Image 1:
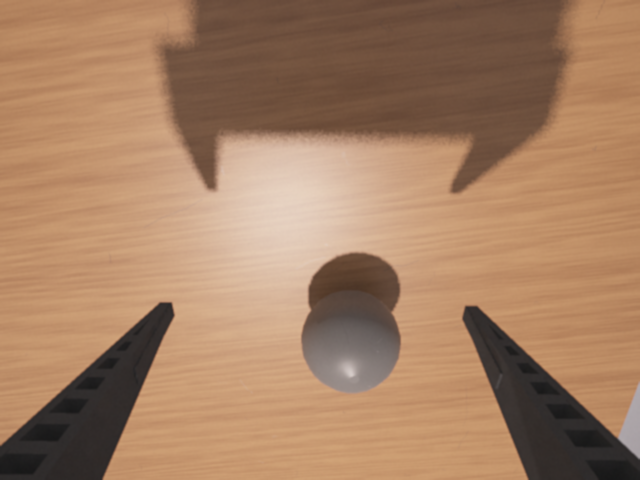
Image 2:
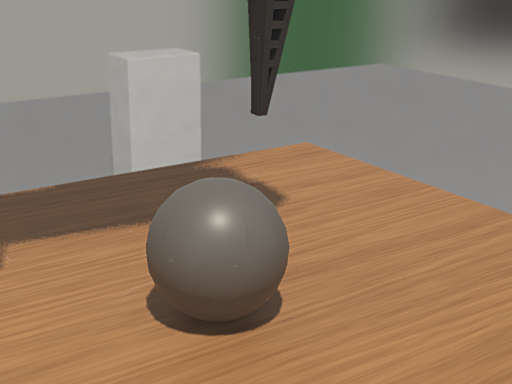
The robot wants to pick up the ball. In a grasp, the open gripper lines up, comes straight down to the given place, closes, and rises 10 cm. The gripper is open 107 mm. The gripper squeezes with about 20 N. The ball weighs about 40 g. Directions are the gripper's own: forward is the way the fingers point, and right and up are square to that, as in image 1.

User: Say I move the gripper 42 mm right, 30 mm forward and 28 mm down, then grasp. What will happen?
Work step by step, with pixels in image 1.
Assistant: Open fingertips: (294, 315) and (520, 318)
Their height above the table: 31 mm
Way in: clear.
The fingers overlap it by 13 mm from their tips.
They only catch its edge, so the first finger pushes it aside.
Answer: A finger catches its edge, and pushes it aside.
